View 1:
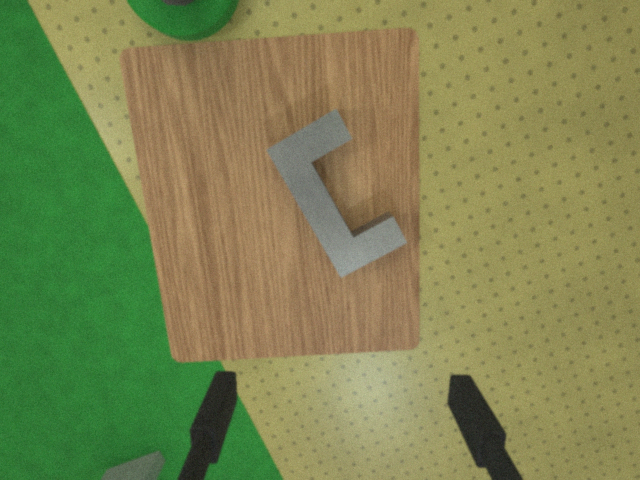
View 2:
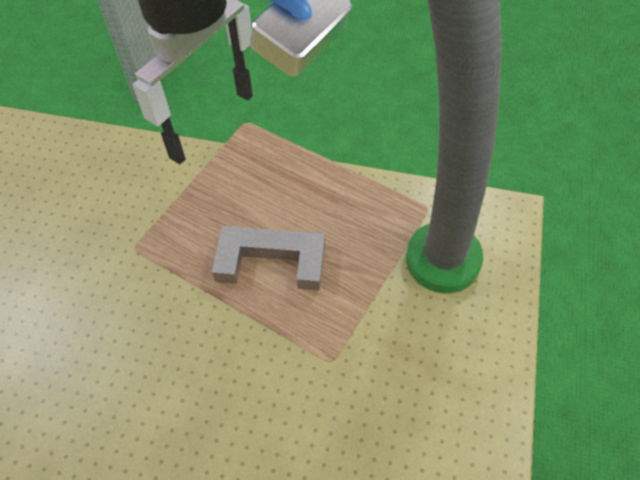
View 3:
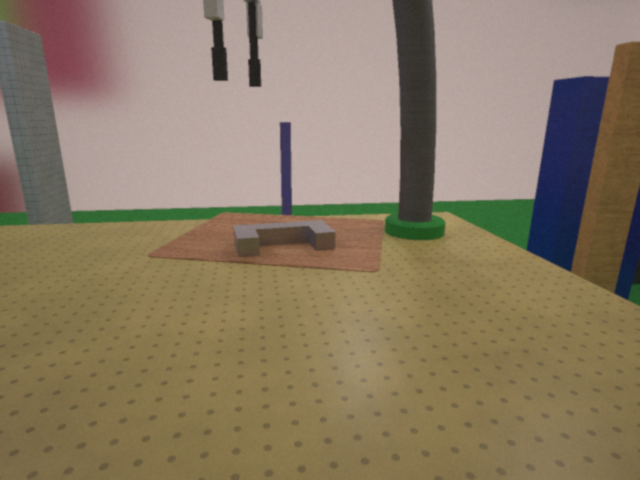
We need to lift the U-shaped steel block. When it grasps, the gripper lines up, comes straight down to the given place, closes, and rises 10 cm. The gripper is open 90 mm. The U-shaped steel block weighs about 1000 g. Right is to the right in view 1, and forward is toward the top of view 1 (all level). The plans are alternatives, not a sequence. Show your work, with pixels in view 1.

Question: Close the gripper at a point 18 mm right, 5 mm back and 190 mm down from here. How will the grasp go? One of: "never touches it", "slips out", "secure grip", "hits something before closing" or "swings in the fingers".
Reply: Open fingertips: [302, 262] and [403, 263]
Their height above the table: 15 mm
Way in: clear.
The fingers overlap it by 9 mm from their tips.
They meet a corner or a slope.
That's too steep for friction to hold.
Answer: slips out

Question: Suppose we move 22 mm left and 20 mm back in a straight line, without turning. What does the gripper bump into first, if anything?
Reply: Path of the gripper's tip: [342, 387] to [291, 427]
Height above the table: 205 mm to 205 mm
Nothing is in the way.
Answer: Nothing
